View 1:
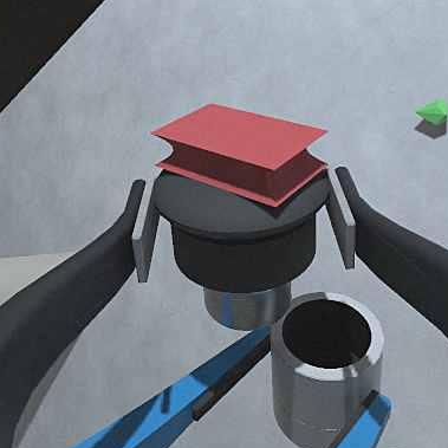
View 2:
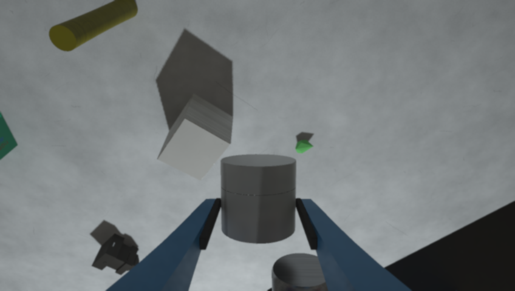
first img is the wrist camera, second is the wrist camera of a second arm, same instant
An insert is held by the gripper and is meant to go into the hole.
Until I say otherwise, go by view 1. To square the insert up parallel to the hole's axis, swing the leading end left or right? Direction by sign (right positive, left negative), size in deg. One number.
0

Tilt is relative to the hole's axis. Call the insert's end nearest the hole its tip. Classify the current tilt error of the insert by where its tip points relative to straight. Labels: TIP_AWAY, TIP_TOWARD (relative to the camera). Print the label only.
TIP_TOWARD

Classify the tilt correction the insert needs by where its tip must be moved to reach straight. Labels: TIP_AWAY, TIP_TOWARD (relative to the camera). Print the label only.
TIP_AWAY

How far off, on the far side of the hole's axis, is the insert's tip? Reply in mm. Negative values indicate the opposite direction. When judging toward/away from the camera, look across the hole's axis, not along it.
0.4

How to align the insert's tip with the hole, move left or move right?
right

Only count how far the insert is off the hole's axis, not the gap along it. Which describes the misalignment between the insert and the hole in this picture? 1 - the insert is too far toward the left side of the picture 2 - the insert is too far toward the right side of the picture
1
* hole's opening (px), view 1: (326, 331)
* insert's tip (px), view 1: (248, 300)
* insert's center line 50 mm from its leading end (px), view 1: (240, 163)
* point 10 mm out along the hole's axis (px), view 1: (326, 308)
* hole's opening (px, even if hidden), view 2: (258, 227)
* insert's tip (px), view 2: (302, 268)
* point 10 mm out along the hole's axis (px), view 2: (258, 246)
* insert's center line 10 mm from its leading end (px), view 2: (302, 287)
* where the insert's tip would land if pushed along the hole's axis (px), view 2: (302, 241)
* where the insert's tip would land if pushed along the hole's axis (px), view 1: (250, 330)

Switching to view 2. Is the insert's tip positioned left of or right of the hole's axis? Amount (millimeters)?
right, 21.4 mm

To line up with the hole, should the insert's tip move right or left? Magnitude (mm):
left, 21.4 mm
